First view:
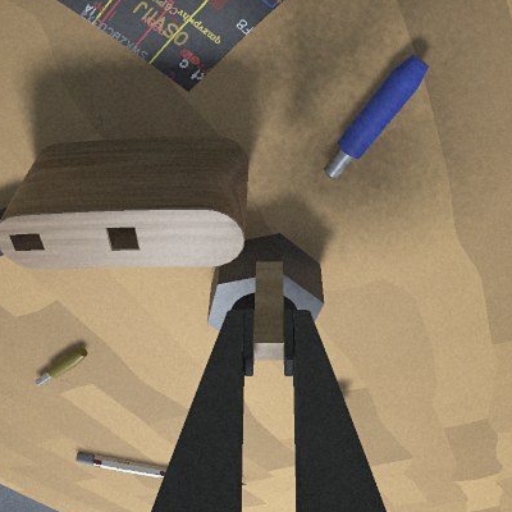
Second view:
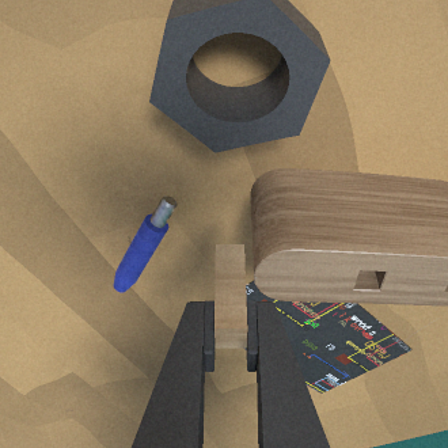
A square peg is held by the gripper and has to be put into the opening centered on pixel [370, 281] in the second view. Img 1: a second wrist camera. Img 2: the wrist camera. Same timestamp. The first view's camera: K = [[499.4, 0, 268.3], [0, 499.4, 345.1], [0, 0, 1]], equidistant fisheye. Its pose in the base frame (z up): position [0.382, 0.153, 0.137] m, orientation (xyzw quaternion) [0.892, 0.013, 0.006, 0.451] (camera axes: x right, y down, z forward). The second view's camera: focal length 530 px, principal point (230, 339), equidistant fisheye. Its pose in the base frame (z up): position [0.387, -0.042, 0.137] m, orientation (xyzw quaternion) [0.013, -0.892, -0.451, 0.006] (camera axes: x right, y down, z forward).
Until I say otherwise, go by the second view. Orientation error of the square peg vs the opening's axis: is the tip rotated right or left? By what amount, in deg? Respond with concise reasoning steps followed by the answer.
Tip at (229, 254)
20 mm back along its center line: (230, 313)
If it were straight, that would be at (229, 314)
The difference has a component of 1.0 px right
At about 4.23 px/mm, that's 1.0 / 4.23 = 0.2 mm
Its rear end leans asin(0.2 / 20) = 1° that way, so its tip points left
Answer: 1 deg left
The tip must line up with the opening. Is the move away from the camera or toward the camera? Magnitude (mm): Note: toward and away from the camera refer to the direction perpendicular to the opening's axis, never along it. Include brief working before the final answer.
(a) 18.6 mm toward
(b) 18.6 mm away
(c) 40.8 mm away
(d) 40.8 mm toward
The second view: tip at (229, 254), opening at (370, 281)
The first view: tip at (269, 271), opening at (122, 239)
Let g be the gap along the axis, d the offset away from the second view's camera, and s the offset to the right in the second view
s ≈ -36.8 mm
In the second view it looks -14.7 mm out along the axis: 0.75 g + 0.65 d + 0.11 s = -14.7
In the first view it looks -3.1 mm out along the axis: 0.69 g - 0.59 d + 0.42 s = -3.1
Solving: g = 2.0 mm, d = -18.6 mm
Answer: b
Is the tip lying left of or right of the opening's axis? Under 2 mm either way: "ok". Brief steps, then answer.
Tip at (229, 254), opening at (370, 281)
Gap along the axis ≈ 1.7 mm
Pushed straight in, it lands at (229, 250)
Its miss has a component of 135.7 px left
Scale that way ≈ 3.69 px/mm
Offset = 135.7 / 3.69 = 36.8 mm
Answer: Left
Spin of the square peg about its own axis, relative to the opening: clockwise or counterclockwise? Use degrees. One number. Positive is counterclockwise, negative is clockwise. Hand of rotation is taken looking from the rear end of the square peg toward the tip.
2
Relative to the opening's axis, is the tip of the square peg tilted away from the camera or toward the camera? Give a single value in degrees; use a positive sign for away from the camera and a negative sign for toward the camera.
1
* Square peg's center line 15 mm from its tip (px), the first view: (269, 312)
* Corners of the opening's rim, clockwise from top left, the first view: (106, 228), (134, 228), (138, 249), (112, 249)
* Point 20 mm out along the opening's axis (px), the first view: (107, 293)
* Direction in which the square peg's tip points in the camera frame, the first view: [0.01, -0.81, 0.58]
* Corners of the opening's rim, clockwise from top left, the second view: (359, 271), (386, 272), (379, 290), (354, 289)
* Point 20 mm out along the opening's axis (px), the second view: (382, 337)
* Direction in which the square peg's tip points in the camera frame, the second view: [-0.01, -0.80, 0.60]
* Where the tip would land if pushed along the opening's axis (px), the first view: (269, 266)
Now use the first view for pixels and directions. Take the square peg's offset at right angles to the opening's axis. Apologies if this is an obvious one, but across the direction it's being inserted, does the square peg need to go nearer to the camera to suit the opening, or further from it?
nearer
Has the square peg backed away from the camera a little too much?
Yes
